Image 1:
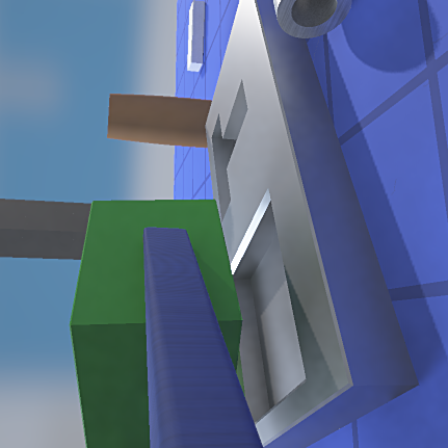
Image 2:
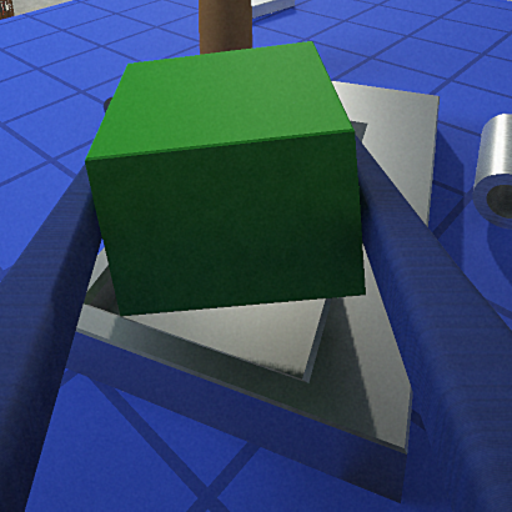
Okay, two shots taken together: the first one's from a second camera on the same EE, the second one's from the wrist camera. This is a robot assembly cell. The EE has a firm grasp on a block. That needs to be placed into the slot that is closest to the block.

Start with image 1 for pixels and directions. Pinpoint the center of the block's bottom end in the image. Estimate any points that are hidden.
(221, 319)

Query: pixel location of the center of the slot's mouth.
(255, 315)

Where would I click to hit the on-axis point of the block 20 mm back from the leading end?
(162, 320)

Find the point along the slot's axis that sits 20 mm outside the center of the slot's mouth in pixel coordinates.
(199, 314)

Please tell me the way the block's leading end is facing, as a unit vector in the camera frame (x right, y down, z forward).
[1.00, -0.01, 0.07]

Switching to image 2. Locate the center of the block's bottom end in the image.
(238, 229)

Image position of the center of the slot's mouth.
(228, 255)

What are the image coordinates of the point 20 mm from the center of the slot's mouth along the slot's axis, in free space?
(227, 200)

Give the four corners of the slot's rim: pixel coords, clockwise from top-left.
(181, 178), (347, 217), (302, 373), (88, 299)

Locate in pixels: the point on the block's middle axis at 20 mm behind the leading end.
(229, 168)

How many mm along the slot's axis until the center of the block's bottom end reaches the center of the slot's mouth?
13.8 mm

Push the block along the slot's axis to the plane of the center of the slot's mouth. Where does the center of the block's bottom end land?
(238, 266)

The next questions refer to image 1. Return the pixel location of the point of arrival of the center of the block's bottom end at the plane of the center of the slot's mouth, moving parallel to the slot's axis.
(260, 319)

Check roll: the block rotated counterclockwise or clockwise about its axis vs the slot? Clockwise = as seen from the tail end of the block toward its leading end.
counterclockwise

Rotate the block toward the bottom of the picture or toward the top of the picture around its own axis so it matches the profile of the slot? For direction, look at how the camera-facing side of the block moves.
down

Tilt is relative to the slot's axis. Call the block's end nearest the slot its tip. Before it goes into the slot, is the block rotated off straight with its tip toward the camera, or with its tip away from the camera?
It's rotated with its tip toward the camera.

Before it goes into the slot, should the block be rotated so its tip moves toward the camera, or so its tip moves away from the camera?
It should be rotated so its tip moves away from the camera.

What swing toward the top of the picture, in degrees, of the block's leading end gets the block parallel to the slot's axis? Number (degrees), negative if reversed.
-2

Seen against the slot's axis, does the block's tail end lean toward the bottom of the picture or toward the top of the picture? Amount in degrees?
2° down

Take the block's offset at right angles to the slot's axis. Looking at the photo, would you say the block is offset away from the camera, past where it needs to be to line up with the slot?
No

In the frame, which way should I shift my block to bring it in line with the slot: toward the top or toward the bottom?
top

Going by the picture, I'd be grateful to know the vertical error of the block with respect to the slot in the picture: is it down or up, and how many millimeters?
Down, 1.4 mm

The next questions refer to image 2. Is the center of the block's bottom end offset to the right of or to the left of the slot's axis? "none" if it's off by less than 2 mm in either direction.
right

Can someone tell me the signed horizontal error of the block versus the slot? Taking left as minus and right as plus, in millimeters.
+3.0 mm
